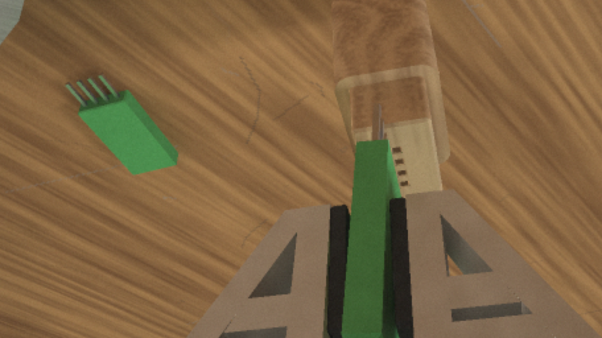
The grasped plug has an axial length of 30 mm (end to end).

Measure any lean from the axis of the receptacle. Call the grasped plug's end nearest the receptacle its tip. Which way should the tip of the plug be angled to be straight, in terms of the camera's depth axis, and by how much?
Toward the camera, 2.9°

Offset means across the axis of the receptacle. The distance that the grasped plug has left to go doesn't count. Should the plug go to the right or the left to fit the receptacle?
It should go to the right.

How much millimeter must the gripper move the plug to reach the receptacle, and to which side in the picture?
1.8 mm to the right

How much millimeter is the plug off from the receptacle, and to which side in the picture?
1.8 mm to the left

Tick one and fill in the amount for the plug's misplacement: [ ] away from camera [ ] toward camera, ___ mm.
Toward camera, 11.0 mm

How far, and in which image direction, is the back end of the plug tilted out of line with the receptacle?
5.8° to the left

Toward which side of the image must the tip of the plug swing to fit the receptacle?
Left

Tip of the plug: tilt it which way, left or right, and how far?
5.8° to the left
